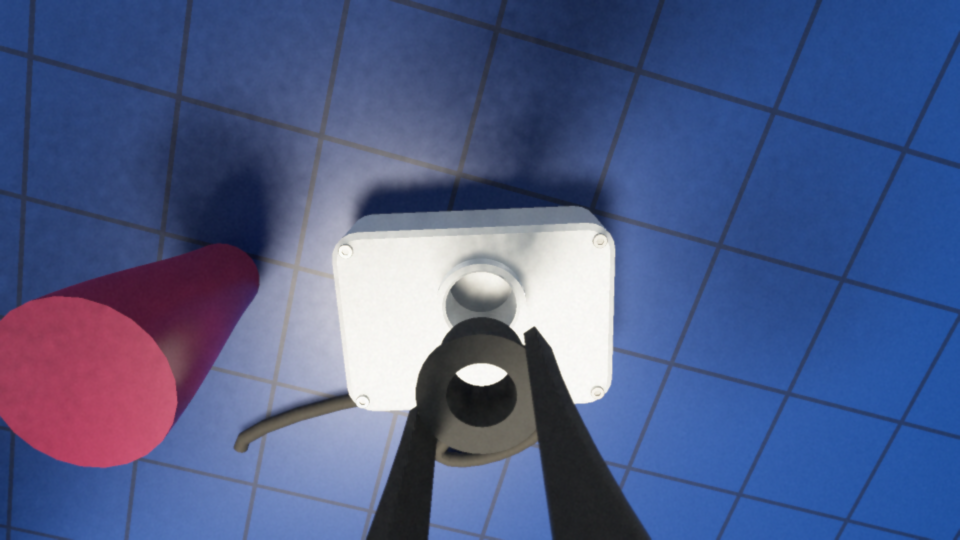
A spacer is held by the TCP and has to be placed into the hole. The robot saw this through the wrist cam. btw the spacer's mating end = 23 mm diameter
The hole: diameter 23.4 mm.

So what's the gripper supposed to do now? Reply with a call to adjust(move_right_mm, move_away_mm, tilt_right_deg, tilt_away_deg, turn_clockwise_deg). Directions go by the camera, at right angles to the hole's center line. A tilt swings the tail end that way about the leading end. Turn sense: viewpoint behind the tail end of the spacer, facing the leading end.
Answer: adjust(-0.1, 0.1, 0, 0, 0)
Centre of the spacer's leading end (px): (481, 357)
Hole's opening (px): (481, 307)
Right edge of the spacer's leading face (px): (524, 357)
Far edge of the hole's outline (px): (481, 340)
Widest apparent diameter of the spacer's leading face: 87 px
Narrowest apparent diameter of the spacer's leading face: 79 px
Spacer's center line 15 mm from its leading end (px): (481, 384)
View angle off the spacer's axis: 26°
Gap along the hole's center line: 37 mm
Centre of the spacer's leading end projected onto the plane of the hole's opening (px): (481, 307)
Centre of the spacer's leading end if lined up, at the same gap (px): (481, 357)
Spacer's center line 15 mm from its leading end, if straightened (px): (481, 384)
